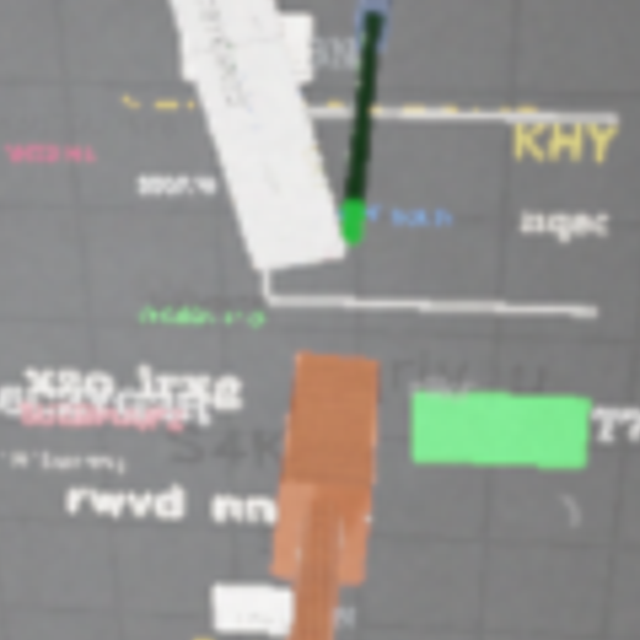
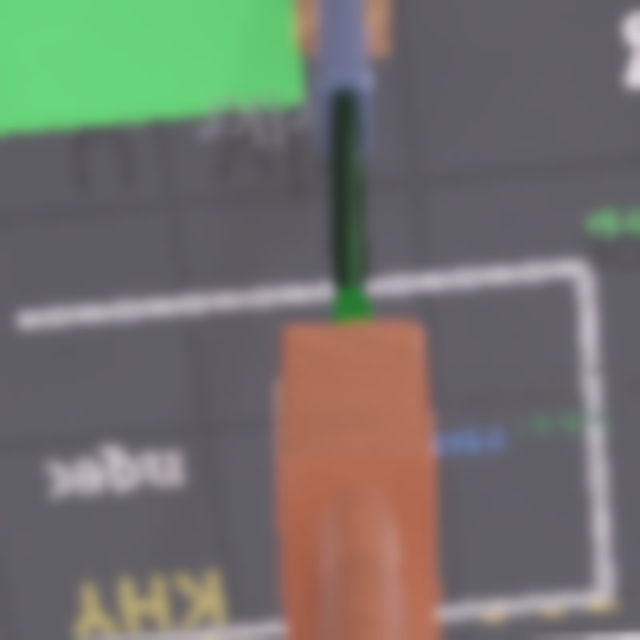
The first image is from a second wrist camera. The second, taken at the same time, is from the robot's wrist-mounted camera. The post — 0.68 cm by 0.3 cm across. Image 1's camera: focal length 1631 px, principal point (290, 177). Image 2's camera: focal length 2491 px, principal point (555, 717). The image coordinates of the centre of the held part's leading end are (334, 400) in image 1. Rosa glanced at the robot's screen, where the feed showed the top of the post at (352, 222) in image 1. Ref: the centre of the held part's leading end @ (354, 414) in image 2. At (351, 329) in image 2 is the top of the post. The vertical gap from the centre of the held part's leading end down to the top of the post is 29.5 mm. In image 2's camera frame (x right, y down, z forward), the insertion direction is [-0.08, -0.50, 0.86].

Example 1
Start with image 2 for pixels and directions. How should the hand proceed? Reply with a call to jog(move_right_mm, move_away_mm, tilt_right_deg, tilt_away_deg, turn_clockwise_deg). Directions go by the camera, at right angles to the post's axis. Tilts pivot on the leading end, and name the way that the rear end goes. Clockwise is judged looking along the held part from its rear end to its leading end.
jog(0.0, 5.3, 0, 0, 0)
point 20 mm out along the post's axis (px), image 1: (343, 314)
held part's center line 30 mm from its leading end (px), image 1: (315, 593)
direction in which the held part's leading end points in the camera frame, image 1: [0.09, -0.52, 0.85]
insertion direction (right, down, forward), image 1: [0.09, -0.51, 0.85]
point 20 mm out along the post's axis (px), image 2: (354, 430)
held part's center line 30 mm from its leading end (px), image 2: (361, 618)
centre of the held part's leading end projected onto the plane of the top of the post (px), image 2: (349, 265)
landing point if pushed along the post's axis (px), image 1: (349, 256)
